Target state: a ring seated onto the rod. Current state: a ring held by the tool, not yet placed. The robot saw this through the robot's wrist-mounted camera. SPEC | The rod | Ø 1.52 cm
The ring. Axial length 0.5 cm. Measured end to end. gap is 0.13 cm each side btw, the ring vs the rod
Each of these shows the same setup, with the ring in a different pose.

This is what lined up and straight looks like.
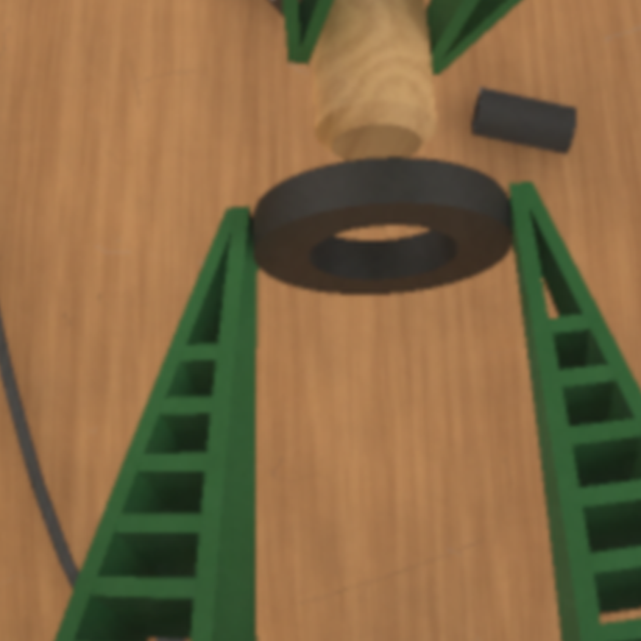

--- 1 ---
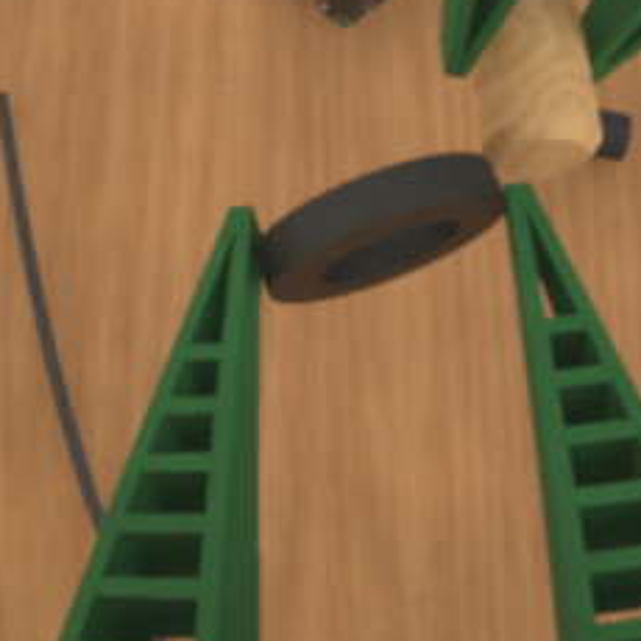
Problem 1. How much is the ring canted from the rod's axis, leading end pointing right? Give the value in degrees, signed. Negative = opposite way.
-16.9
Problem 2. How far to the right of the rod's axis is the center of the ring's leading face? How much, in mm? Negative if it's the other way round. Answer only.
-21.1
